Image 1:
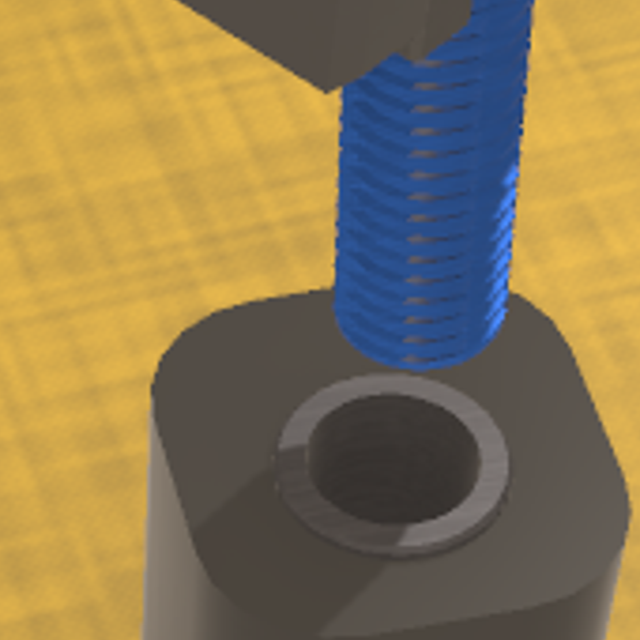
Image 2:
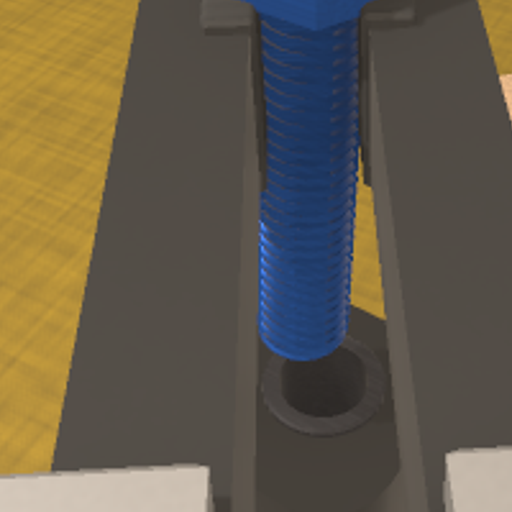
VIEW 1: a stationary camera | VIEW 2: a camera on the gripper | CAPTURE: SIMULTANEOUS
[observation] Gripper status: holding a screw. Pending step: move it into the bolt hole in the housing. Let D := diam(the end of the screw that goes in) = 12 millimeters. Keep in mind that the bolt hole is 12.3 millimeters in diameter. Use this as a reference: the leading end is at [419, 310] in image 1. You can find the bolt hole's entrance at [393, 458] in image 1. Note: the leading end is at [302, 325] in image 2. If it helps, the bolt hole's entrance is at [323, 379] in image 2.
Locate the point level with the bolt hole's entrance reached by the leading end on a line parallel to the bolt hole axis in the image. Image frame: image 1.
[404, 428]
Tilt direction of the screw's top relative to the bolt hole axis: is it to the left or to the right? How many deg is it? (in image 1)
left, 2°
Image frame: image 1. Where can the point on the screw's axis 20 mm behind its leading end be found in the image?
[432, 95]
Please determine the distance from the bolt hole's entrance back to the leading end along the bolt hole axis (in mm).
12.2 mm
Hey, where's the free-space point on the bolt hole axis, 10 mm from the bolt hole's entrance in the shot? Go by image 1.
[404, 362]
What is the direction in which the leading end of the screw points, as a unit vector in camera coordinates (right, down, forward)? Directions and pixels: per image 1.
[0.10, 0.59, 0.80]
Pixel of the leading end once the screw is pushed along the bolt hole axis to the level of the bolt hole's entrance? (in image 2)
[303, 387]
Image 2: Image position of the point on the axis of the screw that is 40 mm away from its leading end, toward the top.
[309, 83]
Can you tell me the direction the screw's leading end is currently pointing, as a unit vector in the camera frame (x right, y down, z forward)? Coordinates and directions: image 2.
[-0.04, 0.82, 0.56]
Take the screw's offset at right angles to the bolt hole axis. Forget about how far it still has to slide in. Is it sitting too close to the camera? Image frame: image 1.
No
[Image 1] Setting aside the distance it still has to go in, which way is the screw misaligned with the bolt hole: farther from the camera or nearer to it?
Farther
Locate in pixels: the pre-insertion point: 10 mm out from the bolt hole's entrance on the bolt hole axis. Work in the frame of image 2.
[323, 329]
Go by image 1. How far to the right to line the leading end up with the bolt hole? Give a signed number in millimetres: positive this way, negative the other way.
-0.5
